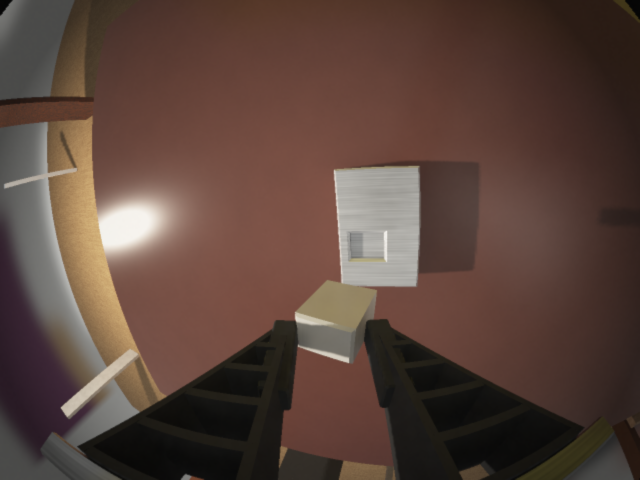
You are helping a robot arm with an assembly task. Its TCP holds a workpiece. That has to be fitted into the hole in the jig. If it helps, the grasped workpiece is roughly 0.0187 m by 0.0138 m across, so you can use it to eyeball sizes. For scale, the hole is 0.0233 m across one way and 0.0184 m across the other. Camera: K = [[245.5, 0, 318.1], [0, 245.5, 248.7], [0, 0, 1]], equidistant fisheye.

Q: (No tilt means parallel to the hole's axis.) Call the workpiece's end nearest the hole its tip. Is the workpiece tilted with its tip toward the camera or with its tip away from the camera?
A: It's tilted 3° with its tip toward the camera.

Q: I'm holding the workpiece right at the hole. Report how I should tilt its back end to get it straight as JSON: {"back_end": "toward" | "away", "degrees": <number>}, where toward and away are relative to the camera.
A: {"back_end": "toward", "degrees": 3}

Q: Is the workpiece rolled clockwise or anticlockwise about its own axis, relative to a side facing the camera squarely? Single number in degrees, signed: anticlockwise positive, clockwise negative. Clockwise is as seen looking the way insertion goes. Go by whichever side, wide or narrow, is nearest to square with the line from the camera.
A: 26

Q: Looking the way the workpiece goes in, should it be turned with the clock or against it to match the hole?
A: Against it

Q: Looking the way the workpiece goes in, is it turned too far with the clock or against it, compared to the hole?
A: With it

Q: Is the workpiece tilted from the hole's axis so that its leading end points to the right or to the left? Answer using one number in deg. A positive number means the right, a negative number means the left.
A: 11

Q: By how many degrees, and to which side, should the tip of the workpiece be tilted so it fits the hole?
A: 11° to the left

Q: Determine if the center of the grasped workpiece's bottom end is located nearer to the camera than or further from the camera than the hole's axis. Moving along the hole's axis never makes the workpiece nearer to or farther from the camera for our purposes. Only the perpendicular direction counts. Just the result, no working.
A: Nearer

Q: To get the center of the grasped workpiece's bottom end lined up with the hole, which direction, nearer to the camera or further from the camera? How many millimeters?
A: Further, 5.2 mm
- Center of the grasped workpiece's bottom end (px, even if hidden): x=351, y=300
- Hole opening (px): x=367, y=246
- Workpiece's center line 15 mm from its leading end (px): x=335, y=323
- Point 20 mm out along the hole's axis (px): x=364, y=257
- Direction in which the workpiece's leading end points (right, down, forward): [0.44, -0.32, 0.84]
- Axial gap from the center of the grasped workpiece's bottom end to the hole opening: 80.2 mm
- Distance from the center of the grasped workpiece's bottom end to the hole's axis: 5.3 mm
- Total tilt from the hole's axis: 12°
